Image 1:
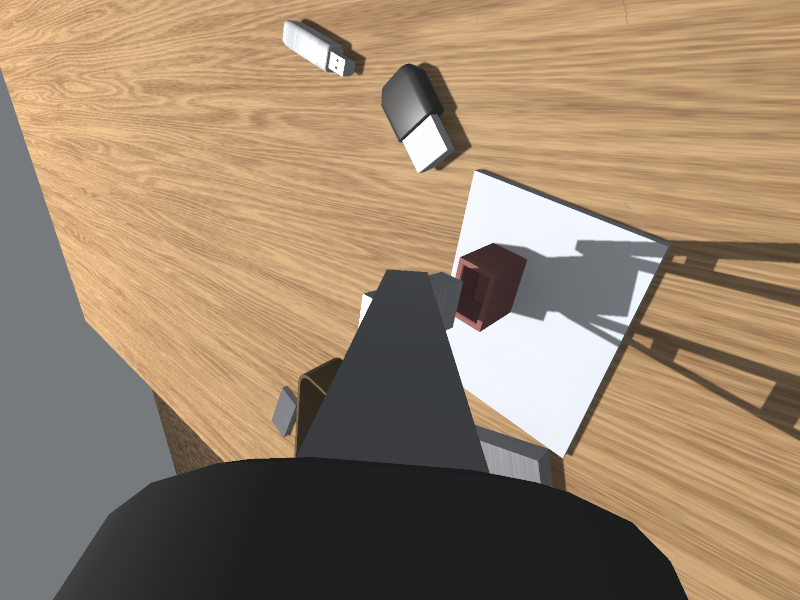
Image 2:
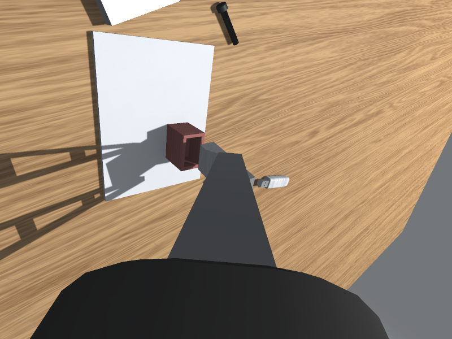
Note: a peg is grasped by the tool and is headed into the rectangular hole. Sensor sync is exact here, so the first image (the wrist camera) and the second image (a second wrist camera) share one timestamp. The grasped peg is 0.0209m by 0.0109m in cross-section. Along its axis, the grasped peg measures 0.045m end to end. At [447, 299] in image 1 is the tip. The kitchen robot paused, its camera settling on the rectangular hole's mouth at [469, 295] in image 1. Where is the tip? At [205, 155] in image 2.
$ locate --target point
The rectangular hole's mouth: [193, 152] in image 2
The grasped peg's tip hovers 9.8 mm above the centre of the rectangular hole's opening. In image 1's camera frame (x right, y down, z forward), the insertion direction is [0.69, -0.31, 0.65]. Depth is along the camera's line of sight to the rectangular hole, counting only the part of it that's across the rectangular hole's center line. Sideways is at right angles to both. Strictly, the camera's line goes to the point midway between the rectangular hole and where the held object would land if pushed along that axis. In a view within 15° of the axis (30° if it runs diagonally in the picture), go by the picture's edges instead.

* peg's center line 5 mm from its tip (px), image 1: [439, 302]
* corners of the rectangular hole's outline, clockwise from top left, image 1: [463, 265], [488, 278], [476, 324], [452, 310]
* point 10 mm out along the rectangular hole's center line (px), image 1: [455, 303]
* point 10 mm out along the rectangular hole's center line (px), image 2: [200, 157]
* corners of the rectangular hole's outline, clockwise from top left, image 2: [186, 138], [201, 136], [198, 164], [184, 167]
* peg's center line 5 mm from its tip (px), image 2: [209, 159]
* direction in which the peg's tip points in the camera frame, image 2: [-0.59, -0.53, 0.60]
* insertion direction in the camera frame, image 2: [-0.61, -0.42, 0.67]
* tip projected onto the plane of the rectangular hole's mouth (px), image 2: [198, 150]
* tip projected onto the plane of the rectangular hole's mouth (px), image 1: [461, 292]
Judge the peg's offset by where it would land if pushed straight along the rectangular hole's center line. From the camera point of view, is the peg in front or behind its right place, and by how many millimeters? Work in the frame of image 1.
Behind, 3.4 mm
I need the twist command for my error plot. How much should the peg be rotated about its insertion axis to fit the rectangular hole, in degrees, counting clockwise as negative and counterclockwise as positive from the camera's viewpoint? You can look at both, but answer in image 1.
-5.5°
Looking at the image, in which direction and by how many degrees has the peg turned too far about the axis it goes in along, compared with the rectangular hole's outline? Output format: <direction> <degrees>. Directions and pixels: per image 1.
counterclockwise 5.5
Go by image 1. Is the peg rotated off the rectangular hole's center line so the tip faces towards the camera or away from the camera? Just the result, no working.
away
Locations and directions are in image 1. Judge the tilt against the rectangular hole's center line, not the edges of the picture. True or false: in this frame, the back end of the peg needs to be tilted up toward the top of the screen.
False
